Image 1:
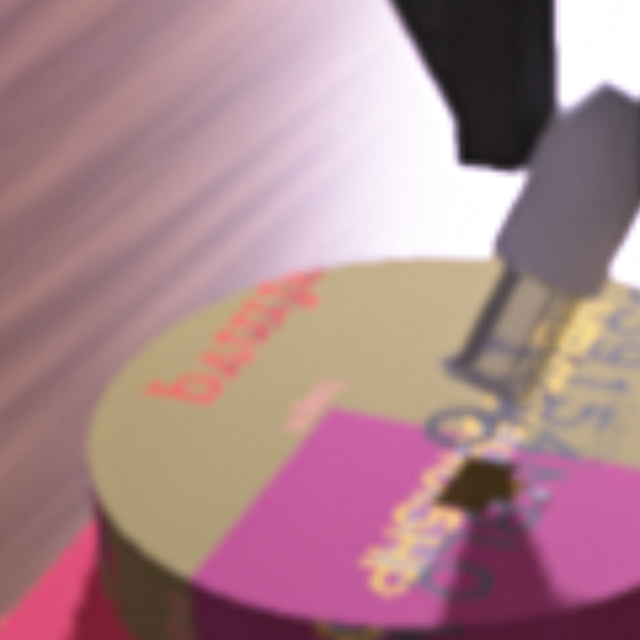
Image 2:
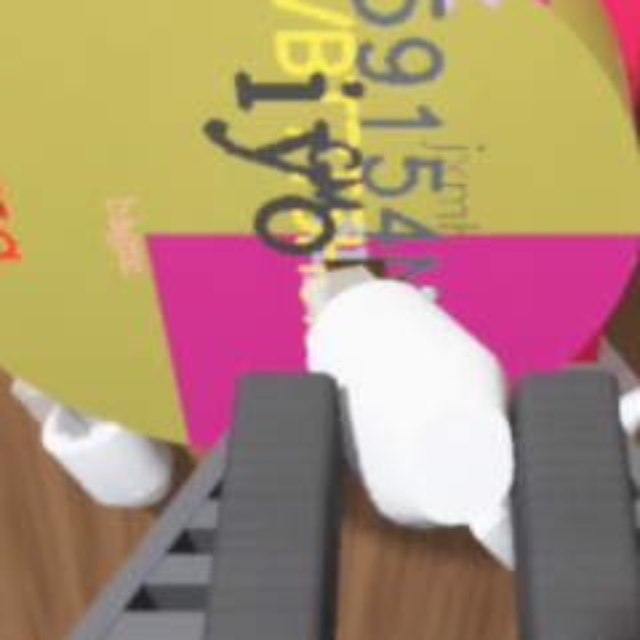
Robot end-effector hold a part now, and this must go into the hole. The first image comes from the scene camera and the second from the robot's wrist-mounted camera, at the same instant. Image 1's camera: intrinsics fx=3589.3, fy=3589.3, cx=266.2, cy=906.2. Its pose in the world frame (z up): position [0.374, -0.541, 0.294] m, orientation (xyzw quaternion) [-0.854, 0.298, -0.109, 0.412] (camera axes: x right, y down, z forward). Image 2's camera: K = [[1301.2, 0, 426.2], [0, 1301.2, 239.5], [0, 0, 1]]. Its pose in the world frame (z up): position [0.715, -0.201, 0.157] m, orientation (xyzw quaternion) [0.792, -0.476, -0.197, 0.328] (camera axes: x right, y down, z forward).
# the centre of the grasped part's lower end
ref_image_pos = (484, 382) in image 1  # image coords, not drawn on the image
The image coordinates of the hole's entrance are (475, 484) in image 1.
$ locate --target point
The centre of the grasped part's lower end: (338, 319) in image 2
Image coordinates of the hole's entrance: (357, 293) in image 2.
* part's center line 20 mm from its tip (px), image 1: (561, 236)
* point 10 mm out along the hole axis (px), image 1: (474, 415)
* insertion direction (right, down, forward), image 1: [0.06, 0.77, 0.64]
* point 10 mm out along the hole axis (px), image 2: (353, 356)
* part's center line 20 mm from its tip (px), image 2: (392, 382)
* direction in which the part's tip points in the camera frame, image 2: [-0.33, -0.25, 0.91]
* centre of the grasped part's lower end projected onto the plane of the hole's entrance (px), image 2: (342, 253)
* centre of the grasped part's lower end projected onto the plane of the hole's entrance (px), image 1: (486, 453)
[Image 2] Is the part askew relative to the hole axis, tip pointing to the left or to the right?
left
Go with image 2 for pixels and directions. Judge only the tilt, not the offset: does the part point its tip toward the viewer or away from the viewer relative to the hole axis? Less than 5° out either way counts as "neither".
away
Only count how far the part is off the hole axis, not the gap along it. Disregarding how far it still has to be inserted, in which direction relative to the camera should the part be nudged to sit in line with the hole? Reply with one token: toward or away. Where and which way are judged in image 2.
away
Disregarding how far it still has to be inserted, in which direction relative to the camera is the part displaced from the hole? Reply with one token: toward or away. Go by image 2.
toward
